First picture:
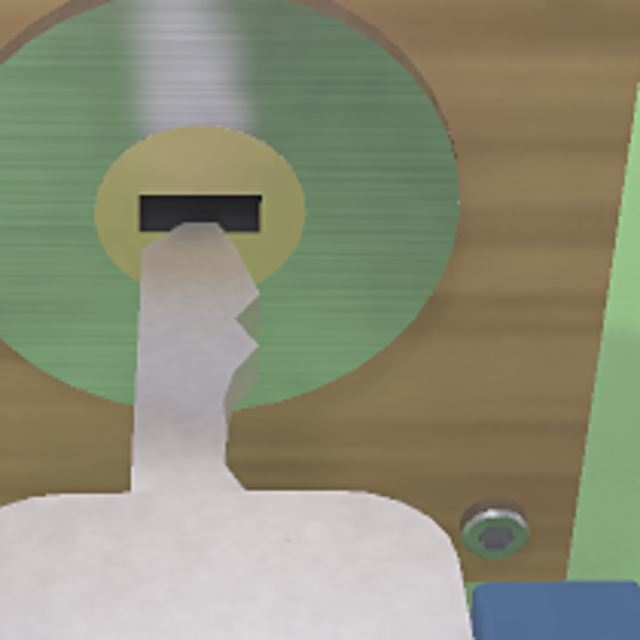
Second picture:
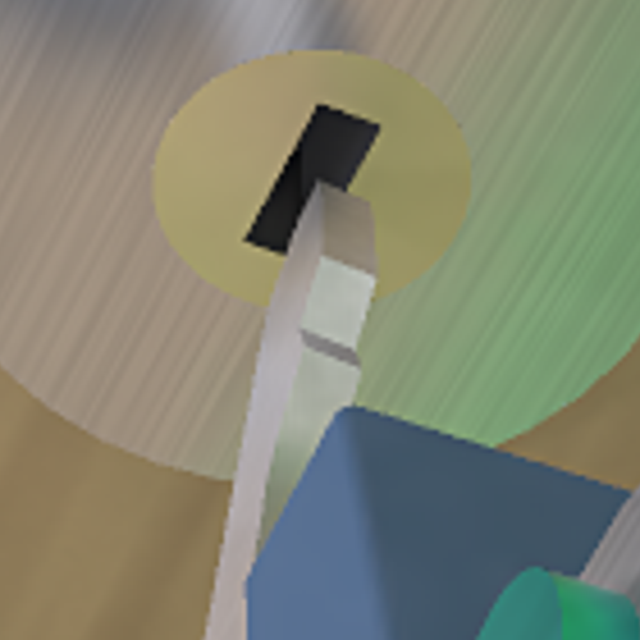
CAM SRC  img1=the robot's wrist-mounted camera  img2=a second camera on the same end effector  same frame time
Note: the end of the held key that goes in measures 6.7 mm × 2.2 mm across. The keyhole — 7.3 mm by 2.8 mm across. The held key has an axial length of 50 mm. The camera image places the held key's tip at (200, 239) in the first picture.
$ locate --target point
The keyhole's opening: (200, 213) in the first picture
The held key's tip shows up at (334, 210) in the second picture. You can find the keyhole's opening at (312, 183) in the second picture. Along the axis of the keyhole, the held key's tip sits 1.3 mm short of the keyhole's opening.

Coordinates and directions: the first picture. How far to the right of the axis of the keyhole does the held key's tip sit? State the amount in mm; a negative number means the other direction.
0.0

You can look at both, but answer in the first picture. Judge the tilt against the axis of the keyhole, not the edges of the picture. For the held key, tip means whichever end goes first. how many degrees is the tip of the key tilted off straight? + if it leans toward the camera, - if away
-8°

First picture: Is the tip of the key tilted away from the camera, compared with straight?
Yes
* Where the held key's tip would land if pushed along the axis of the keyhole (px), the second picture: (333, 190)
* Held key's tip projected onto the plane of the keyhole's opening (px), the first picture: (200, 226)
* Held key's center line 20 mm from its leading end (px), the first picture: (201, 431)

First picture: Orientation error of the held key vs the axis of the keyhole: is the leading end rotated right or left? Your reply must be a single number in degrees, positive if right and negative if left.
1

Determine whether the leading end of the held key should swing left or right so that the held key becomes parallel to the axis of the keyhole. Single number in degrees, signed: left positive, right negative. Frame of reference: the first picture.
1
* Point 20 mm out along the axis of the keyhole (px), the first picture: (205, 442)
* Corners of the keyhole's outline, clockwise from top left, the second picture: (318, 101), (383, 125), (306, 263), (242, 240)

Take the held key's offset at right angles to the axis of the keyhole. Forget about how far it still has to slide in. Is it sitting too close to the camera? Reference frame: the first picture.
No
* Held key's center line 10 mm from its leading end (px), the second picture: (309, 360)
